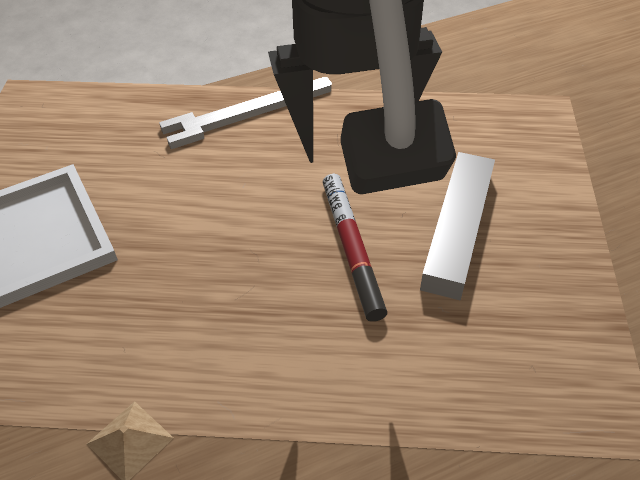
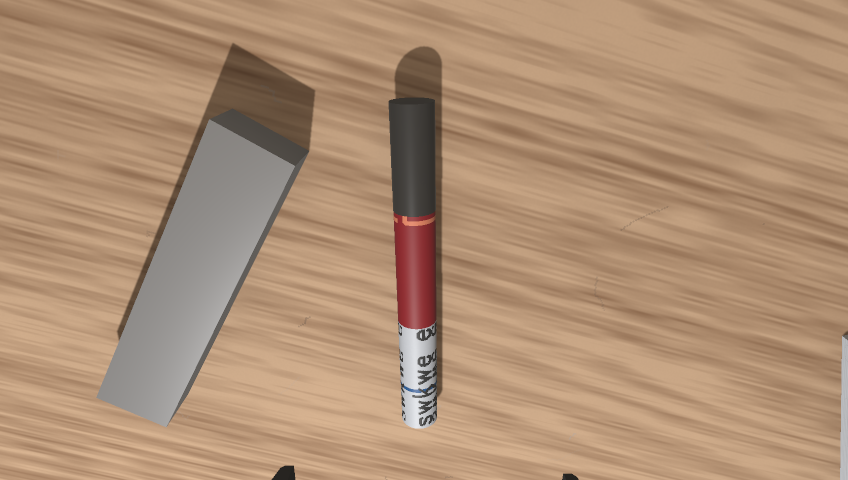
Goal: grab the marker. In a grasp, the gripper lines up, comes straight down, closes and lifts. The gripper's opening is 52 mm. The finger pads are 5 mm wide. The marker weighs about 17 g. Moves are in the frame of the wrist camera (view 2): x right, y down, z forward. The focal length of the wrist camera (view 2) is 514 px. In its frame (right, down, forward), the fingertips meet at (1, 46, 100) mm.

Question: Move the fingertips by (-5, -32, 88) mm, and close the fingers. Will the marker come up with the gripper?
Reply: No

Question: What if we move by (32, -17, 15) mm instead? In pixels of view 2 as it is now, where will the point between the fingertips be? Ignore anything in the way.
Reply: (571, 369)

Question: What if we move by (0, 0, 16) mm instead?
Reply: (427, 444)
